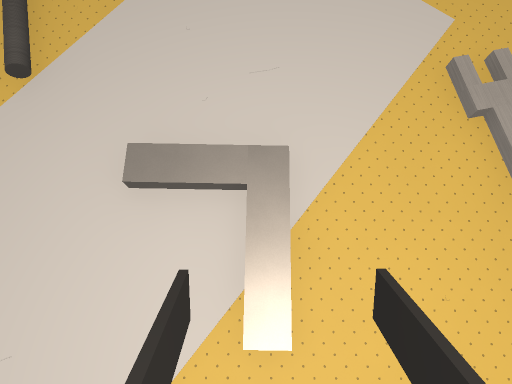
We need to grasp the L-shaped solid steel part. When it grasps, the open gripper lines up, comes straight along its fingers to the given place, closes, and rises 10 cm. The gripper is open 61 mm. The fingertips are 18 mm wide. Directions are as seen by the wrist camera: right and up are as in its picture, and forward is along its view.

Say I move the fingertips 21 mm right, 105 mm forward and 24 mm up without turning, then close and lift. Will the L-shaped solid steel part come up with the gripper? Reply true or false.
false

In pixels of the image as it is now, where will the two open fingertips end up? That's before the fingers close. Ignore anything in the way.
[254, 207] and [352, 207]

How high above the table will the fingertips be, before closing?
9 mm
